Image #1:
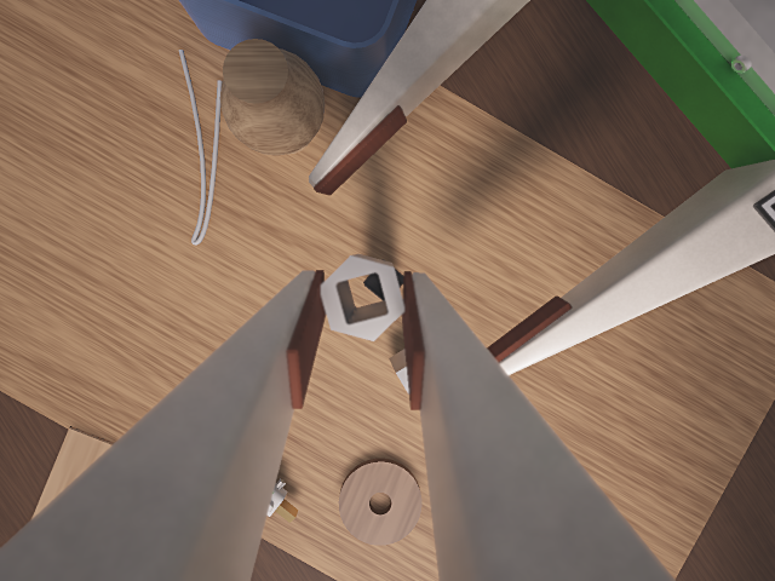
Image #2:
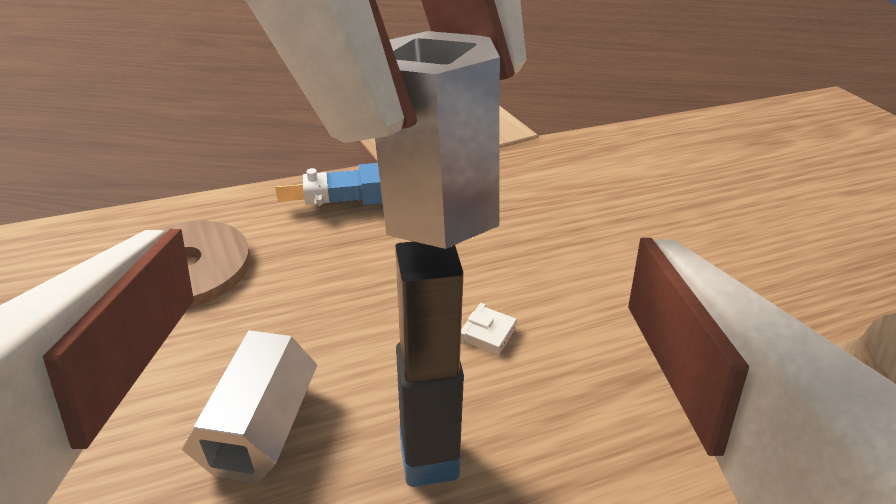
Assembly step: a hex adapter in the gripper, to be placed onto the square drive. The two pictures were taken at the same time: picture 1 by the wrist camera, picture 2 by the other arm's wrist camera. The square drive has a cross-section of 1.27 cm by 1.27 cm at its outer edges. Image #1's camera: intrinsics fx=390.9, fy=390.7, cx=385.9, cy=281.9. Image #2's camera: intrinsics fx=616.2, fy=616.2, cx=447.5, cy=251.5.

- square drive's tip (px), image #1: [385, 280]
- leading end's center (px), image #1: [367, 287]
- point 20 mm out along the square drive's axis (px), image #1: [386, 280]
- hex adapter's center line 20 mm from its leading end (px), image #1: [364, 293]
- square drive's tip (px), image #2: [428, 258]
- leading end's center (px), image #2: [440, 215]
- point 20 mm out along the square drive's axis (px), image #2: [428, 176]
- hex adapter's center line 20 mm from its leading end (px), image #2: [435, 125]
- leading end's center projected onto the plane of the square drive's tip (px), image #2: [440, 239]
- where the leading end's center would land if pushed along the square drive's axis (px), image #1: [368, 287]

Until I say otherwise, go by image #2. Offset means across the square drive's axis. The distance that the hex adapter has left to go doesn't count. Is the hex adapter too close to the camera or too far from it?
Too far

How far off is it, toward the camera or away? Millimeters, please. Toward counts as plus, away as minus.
-6.7 mm

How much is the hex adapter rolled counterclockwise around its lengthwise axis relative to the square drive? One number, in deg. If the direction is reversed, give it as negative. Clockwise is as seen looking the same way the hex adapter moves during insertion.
-36

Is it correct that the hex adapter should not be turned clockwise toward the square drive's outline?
Yes

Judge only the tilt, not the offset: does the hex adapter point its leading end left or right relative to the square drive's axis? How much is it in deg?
3° right

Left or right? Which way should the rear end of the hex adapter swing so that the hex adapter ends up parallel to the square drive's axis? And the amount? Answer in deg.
3° right

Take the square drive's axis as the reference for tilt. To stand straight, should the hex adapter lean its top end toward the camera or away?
toward

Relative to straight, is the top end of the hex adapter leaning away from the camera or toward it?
It leans 5 degrees away from the camera.

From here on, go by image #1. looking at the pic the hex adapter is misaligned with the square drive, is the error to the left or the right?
to the left

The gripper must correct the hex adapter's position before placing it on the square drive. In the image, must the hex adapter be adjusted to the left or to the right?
To the right
